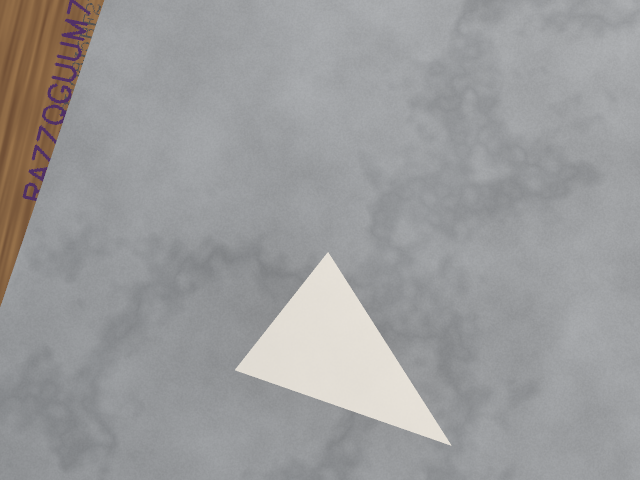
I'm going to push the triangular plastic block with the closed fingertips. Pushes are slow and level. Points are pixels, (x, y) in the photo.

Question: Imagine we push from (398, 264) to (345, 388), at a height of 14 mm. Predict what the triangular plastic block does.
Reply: It slides, and turns clockwise by about 40° (seen from above).
